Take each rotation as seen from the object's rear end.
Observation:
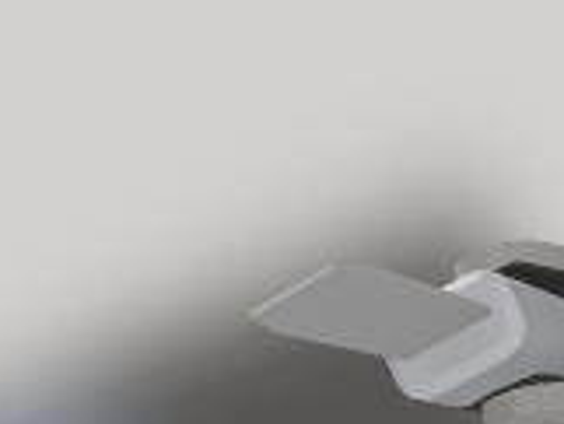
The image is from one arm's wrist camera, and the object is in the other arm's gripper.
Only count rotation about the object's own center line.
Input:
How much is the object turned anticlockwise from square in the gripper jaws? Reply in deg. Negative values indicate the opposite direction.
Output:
-12
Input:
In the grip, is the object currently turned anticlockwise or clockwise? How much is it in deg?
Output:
clockwise, 12 degrees
